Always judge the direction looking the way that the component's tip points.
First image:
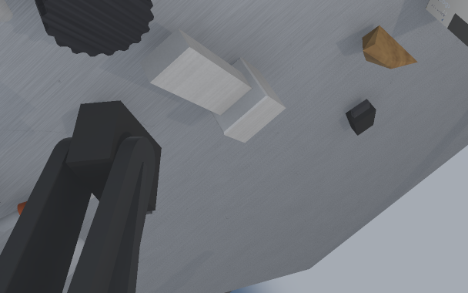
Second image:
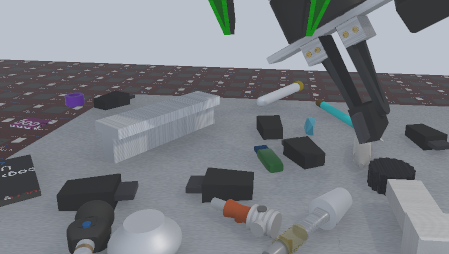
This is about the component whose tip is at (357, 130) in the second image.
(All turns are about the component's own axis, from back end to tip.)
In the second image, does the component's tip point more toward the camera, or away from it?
toward
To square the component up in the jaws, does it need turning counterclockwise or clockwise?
clockwise
